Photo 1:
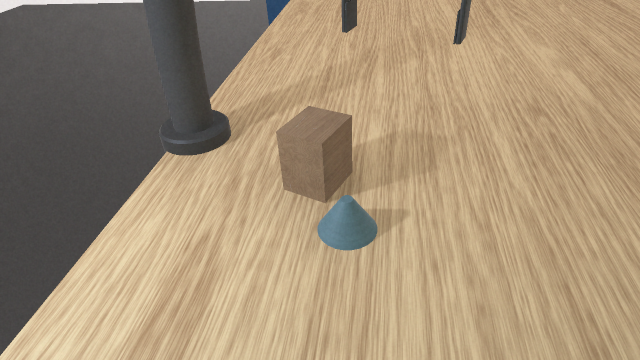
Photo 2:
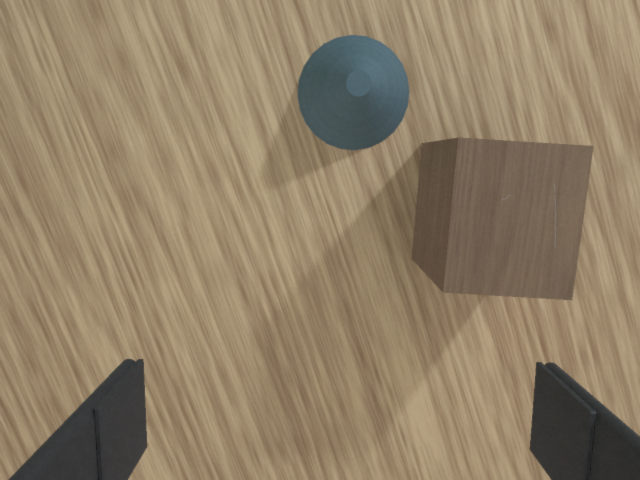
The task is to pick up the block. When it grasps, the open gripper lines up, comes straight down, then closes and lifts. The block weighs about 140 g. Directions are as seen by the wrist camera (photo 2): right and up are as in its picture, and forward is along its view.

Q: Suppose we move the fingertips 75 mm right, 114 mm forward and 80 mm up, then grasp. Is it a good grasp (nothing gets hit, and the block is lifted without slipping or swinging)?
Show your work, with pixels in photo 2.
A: Open fingertips: (390, 151) and (593, 153)
Their height above the table: 31 mm
Way in: clear.
The fingers overlap it by 41 mm from their tips.
Width at the pads: 52 mm
Once gripped, the pads press on it head-on.
Weight: about 140 g
Center of mass: (487, 211), 27 mm horizontally from the middle of where it's gripped
The pads can hold that.
Answer: Yes.

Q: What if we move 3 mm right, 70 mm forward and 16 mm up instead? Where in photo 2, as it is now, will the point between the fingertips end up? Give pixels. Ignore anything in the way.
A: (340, 304)

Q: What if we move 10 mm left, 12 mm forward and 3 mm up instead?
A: (299, 378)
